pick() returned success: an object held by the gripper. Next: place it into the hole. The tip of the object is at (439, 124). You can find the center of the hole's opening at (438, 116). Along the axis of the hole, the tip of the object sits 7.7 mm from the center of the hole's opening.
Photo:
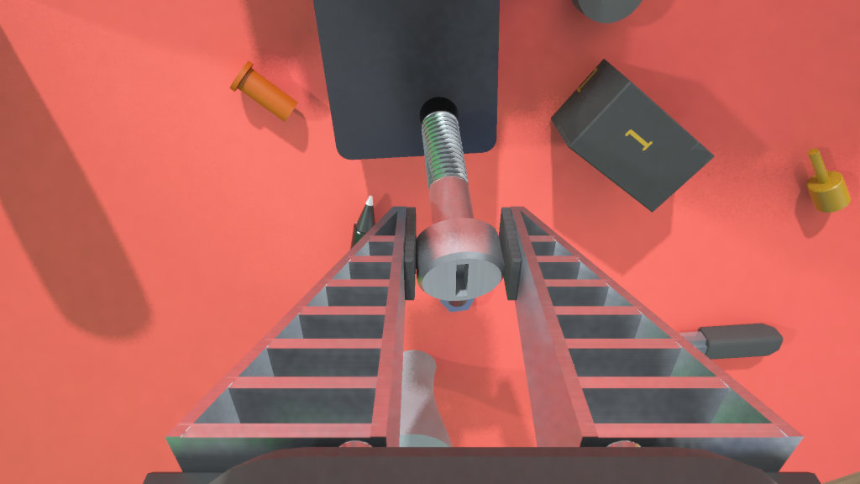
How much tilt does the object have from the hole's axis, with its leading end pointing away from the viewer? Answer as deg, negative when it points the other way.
-21

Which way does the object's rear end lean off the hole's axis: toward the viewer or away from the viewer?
Away
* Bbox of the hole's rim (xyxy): [419, 96, 458, 134]
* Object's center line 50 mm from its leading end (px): (457, 252)
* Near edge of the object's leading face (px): (438, 110)
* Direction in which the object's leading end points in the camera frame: [-0.09, -0.81, 0.58]
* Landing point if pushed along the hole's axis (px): (438, 116)
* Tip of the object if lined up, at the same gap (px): (439, 124)
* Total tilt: 21 degrees
